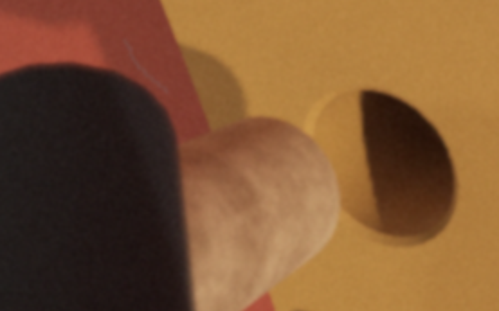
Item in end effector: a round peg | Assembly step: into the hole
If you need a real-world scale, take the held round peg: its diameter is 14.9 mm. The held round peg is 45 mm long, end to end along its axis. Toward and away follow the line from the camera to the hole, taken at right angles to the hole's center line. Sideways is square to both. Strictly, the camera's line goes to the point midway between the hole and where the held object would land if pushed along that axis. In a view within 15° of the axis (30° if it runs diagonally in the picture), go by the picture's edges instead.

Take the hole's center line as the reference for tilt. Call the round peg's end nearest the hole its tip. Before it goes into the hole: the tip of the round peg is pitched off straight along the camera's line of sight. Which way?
Away from the lens
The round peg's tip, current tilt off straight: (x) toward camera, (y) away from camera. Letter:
y
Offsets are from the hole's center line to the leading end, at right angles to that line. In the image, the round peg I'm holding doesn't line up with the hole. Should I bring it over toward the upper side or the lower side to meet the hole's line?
lower
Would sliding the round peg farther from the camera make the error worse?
Yes
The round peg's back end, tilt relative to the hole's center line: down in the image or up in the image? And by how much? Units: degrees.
4 degrees up
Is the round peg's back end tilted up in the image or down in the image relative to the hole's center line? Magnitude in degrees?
4 degrees up
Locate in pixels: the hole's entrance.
[377, 168]
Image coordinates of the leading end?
[271, 190]
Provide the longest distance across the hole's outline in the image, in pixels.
164
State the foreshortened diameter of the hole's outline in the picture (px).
122
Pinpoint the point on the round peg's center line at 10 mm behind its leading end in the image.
[221, 219]
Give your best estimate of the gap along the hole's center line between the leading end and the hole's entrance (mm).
12.0
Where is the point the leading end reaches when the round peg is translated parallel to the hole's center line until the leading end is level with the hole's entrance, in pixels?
[335, 139]
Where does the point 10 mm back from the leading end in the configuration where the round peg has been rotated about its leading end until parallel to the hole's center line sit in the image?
[209, 239]
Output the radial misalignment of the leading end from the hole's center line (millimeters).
5.4
